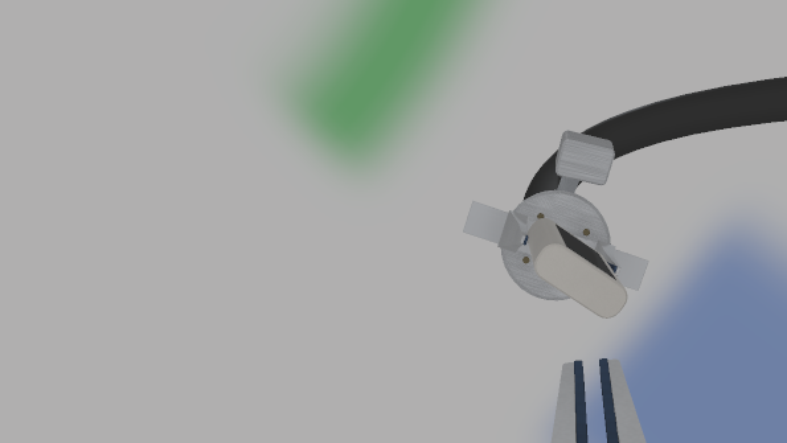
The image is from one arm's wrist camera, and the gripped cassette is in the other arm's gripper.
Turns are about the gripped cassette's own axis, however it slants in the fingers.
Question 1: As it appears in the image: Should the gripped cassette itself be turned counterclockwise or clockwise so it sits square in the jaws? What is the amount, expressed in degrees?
counterclockwise, 16 degrees
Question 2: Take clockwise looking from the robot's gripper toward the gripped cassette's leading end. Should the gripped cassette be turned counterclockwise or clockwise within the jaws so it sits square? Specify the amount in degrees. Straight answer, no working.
clockwise, 16 degrees
